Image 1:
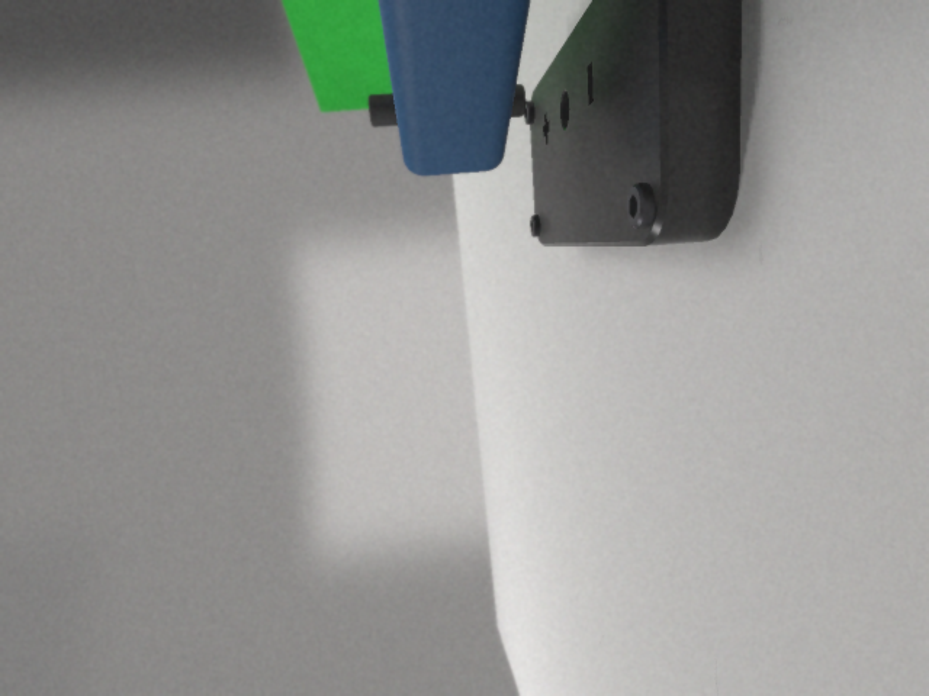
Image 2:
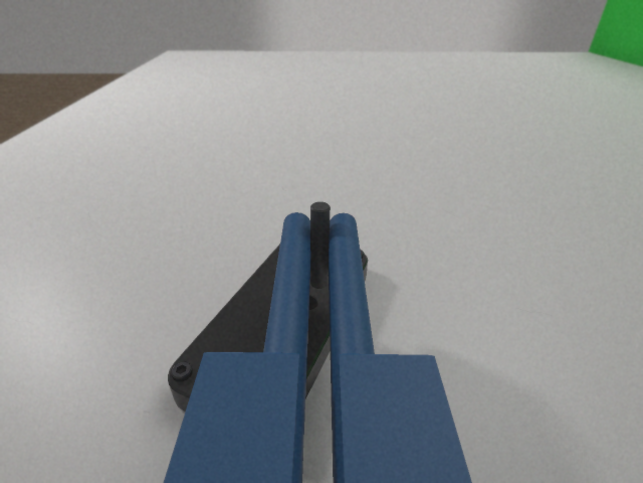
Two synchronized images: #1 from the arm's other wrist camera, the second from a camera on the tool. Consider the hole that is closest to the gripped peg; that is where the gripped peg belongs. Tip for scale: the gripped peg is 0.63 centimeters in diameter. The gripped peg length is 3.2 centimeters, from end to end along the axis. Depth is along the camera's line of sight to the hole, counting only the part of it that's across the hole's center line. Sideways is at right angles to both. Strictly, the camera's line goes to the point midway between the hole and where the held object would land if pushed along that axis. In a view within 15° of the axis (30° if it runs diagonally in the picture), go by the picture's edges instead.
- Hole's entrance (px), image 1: (564, 110)
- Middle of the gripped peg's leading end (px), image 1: (523, 100)
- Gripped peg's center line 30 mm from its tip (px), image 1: (378, 110)
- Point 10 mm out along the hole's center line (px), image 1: (515, 113)
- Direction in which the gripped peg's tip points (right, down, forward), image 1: [1.00, -0.08, 0.03]
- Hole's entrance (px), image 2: (308, 302)
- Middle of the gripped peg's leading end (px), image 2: (319, 283)
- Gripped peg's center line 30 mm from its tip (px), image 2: (320, 210)
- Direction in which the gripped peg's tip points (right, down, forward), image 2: [-0.01, 0.82, 0.57]
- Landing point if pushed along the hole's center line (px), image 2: (319, 299)
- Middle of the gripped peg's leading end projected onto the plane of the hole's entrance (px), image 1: (560, 97)
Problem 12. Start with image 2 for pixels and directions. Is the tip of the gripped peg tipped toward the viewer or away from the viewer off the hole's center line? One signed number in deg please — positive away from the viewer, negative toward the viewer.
0
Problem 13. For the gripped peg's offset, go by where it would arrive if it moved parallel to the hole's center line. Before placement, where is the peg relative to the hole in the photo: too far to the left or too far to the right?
It's too far to the right.
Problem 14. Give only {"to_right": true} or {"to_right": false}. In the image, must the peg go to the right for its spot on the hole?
{"to_right": false}
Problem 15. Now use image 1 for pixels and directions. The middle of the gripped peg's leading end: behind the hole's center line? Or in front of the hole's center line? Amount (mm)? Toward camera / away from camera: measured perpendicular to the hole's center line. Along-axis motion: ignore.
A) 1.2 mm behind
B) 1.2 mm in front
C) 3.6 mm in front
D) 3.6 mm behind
D
